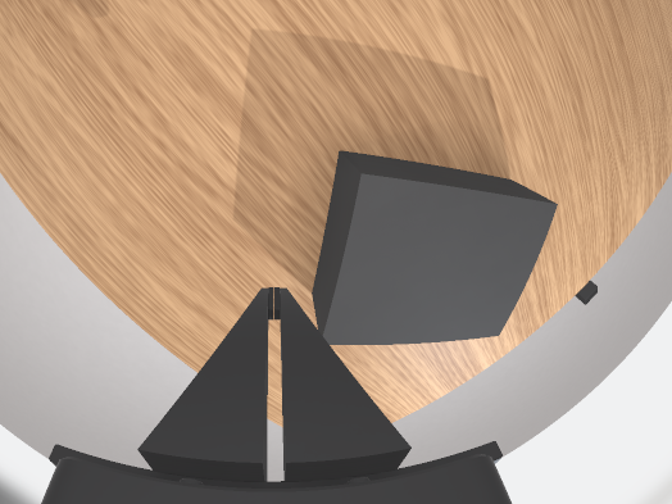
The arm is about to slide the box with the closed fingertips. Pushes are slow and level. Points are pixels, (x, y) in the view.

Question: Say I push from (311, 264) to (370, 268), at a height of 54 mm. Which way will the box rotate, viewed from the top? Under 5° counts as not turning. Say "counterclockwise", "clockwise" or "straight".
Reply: straight
